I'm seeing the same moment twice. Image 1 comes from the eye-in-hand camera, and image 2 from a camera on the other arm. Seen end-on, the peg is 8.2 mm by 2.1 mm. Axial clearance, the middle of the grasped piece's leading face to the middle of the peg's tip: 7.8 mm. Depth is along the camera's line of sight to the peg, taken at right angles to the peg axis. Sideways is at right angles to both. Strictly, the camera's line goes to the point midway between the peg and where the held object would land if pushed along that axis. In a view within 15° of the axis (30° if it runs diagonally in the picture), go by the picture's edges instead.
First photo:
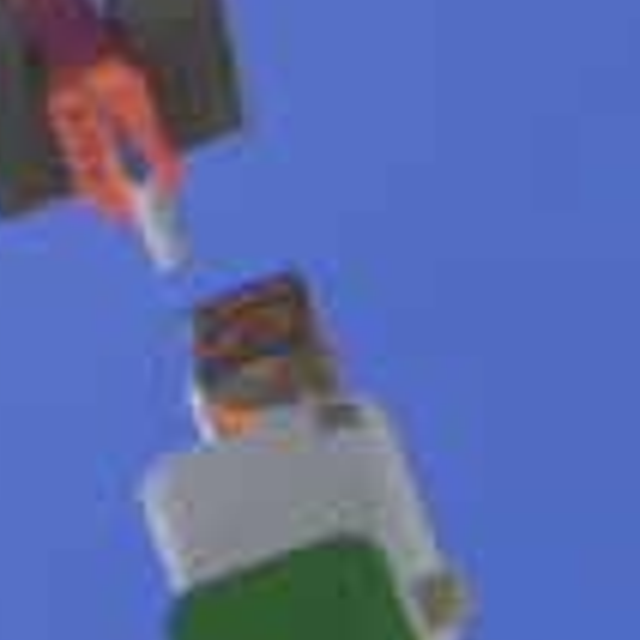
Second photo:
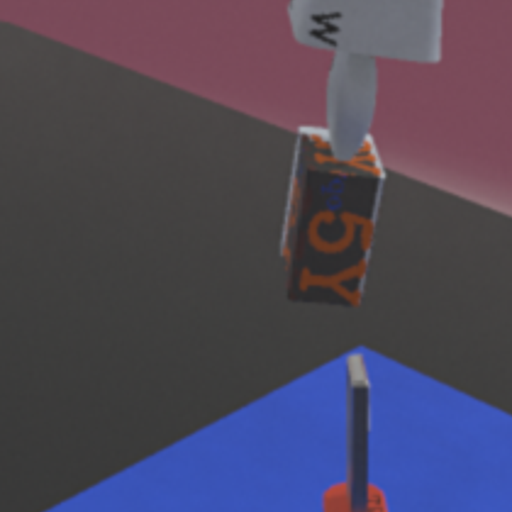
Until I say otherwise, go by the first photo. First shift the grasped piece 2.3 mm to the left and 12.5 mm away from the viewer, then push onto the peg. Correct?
No. That move goes the wrong way. Swing the grasped piece's back end 7.5 degrees to the right and 6.9 degrees away from the viewer, pivoting on its leading end. Move the grasped piece 2.3 mm to the left and 12.5 mm toward the viewer. Then push it straight on.
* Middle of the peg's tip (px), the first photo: (160, 227)
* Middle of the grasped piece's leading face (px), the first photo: (274, 374)
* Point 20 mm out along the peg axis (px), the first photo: (210, 321)
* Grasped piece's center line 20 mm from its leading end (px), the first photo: (289, 475)
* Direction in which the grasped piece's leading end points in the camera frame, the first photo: [-0.10, -0.21, 0.97]
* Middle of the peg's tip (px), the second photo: (357, 367)
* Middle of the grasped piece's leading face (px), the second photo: (319, 276)
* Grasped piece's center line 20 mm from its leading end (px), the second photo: (343, 136)
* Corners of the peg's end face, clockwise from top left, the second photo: (348, 354), (361, 353), (367, 381), (354, 382)
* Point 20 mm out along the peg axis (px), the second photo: (359, 218)
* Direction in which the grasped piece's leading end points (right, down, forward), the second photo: [-0.17, 0.90, 0.41]
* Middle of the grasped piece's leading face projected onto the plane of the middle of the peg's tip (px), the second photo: (319, 329)
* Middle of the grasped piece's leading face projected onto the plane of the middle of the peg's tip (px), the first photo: (252, 336)
